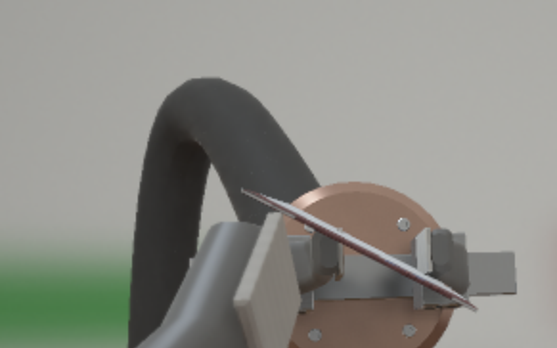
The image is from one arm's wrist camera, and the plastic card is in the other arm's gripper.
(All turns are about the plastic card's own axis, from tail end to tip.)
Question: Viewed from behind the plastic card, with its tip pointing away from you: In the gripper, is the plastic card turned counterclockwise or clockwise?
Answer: Counterclockwise

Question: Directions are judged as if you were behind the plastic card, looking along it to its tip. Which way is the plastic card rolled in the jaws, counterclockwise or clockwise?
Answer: Counterclockwise

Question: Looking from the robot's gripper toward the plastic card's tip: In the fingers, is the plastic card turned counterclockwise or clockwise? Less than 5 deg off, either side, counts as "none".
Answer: Counterclockwise

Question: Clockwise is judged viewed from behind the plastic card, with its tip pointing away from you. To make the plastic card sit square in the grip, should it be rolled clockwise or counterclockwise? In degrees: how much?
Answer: Clockwise, 28 deg
